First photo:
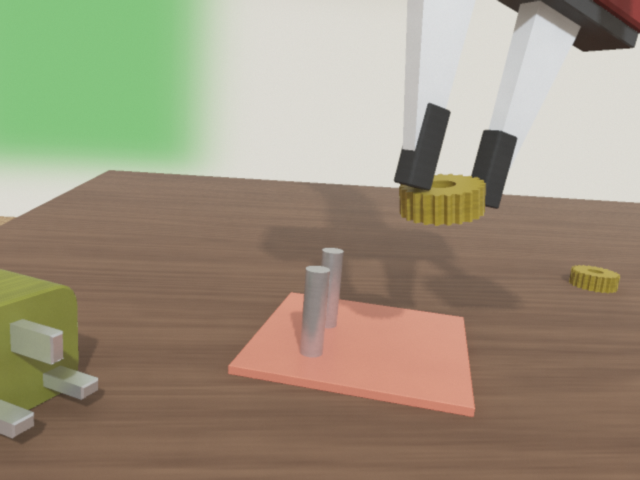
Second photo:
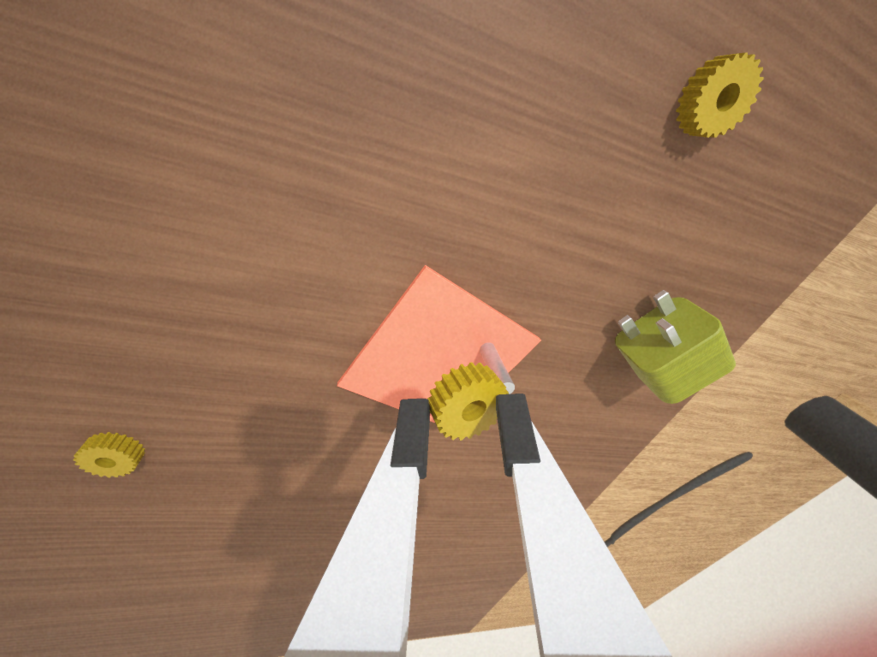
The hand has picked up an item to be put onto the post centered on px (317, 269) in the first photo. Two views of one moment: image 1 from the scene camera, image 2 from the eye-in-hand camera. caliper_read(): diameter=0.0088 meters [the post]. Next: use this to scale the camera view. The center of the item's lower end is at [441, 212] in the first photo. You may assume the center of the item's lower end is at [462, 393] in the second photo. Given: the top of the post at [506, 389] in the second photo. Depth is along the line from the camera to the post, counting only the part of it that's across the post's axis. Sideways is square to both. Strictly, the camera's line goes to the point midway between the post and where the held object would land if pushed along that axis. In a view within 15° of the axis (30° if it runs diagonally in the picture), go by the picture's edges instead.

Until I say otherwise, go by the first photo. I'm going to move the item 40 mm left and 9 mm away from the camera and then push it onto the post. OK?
Not yet. Tilt the item's back end 8° right and 8° away from the camera, pivoting on its leading end. Then make that move, and push it straight on.
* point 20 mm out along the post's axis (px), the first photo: [322, 214]
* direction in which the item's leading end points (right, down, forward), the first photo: [0.08, 0.93, 0.35]
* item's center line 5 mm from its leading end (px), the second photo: [468, 402]
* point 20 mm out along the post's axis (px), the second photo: [521, 421]
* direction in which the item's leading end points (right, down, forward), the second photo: [-0.36, -0.49, 0.79]
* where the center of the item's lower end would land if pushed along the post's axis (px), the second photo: [448, 348]
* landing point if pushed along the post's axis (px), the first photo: [431, 289]

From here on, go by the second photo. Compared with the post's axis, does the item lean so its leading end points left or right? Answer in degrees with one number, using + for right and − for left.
-12

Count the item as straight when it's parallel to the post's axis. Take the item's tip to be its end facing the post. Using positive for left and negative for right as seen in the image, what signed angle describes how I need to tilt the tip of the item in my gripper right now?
-12°
